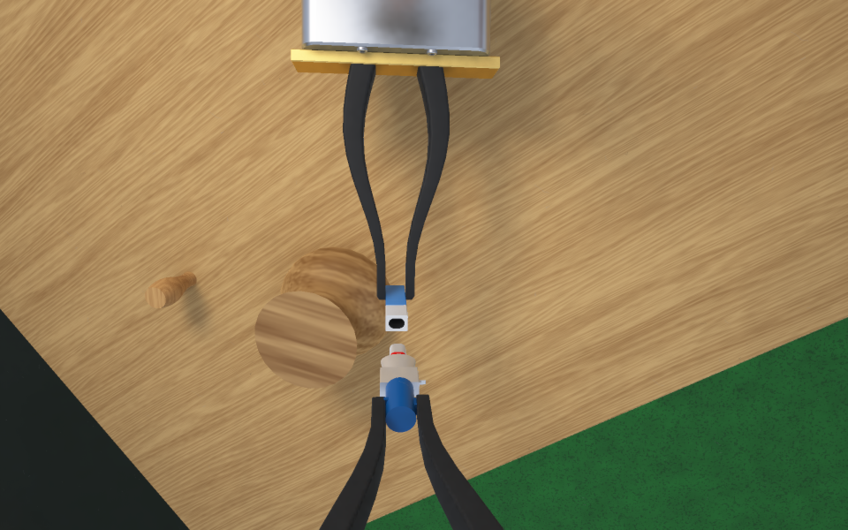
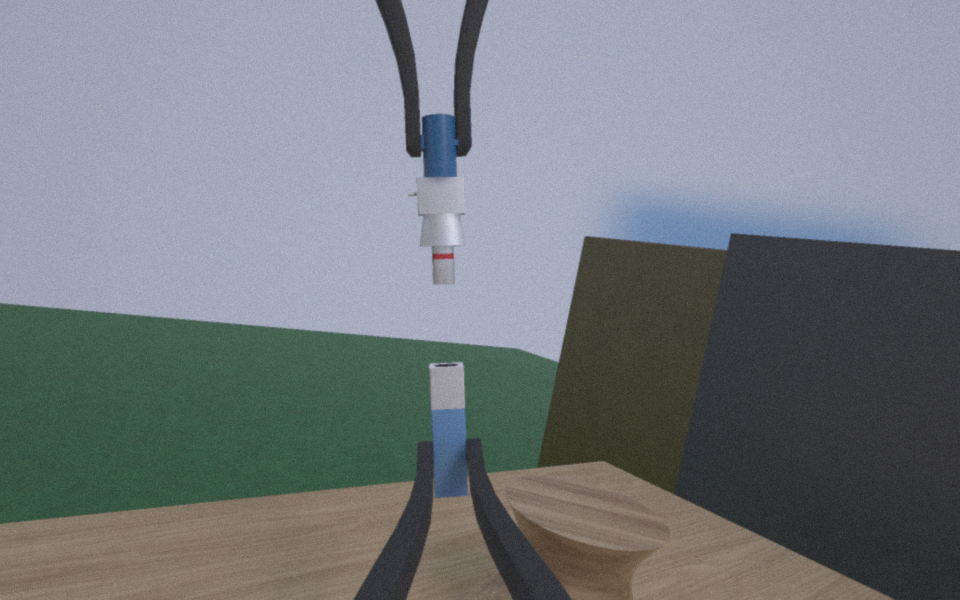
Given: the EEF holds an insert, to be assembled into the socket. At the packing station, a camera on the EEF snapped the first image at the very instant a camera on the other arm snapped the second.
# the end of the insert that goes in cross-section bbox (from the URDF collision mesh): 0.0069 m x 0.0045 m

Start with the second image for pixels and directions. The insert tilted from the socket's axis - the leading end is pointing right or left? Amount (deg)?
left, 0.3°
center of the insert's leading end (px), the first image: (397, 348)
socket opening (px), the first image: (396, 323)
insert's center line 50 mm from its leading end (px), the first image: (400, 417)
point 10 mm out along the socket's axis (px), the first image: (397, 332)
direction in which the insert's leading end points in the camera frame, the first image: [-0.07, -0.31, 0.95]
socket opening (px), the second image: (446, 365)
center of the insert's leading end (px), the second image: (444, 284)
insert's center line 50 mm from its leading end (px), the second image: (438, 120)
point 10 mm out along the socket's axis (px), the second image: (445, 333)
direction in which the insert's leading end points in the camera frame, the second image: [0.03, 1.00, 0.07]
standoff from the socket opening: 25.5 mm
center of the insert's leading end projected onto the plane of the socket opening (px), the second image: (447, 365)
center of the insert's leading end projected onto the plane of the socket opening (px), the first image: (396, 323)
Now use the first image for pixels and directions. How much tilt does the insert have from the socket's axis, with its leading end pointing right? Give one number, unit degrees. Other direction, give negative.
0.3
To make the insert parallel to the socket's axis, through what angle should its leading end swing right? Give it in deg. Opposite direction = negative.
-0.3
